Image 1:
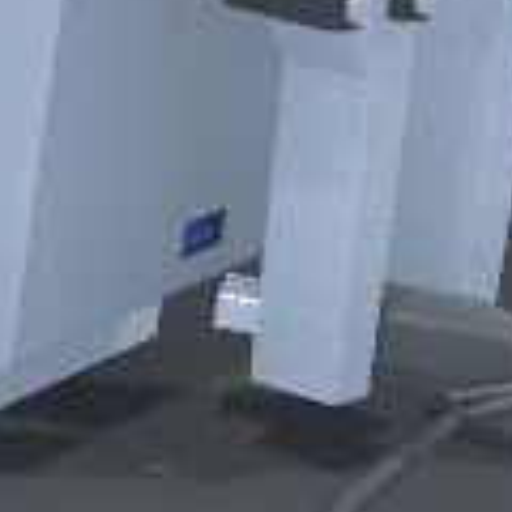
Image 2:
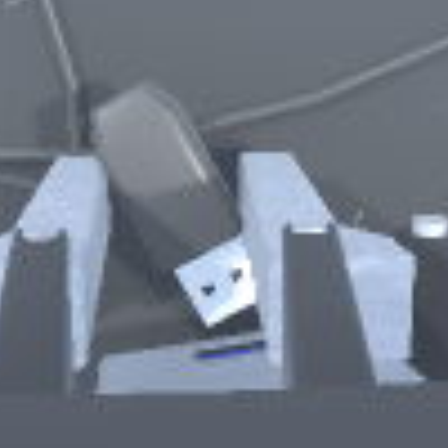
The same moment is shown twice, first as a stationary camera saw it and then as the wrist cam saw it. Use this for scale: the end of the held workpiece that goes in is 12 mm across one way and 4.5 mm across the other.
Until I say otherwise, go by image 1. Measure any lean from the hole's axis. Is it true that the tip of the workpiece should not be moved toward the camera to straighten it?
Yes
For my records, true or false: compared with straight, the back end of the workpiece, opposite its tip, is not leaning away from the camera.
False
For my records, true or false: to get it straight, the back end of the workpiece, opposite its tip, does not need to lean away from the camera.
True
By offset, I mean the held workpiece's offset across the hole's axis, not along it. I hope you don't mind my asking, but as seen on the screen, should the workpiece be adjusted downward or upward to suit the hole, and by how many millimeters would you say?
Upward, 7.8 mm
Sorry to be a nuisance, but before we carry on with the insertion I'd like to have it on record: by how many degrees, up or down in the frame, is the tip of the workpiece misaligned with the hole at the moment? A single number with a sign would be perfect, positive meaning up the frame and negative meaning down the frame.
-6°
